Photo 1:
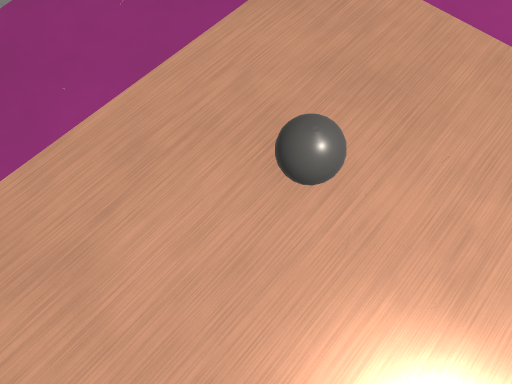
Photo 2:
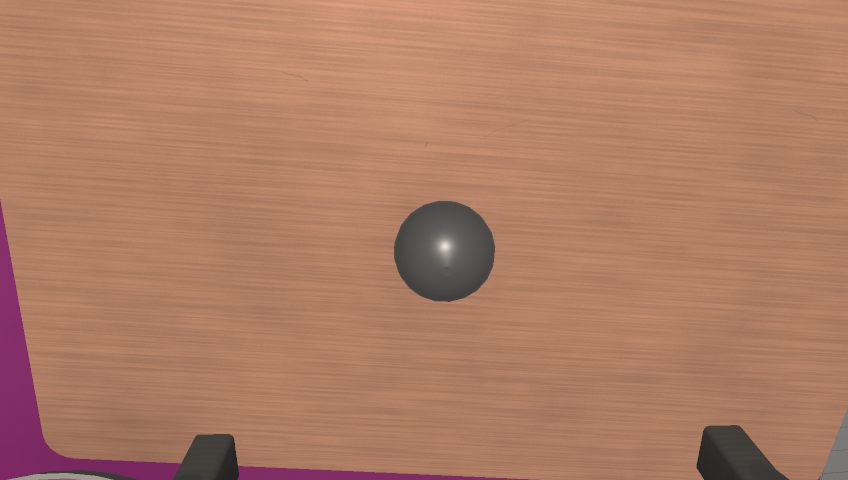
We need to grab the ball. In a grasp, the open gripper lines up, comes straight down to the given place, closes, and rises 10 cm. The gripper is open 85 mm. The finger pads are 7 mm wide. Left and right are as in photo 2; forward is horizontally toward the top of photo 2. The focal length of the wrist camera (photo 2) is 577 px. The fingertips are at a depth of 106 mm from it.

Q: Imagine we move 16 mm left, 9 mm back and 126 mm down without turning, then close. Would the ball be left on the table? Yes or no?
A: No

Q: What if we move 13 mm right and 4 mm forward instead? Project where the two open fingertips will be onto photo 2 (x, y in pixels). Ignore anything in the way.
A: (305, 438) and (770, 430)

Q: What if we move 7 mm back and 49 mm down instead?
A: (292, 349) and (608, 344)
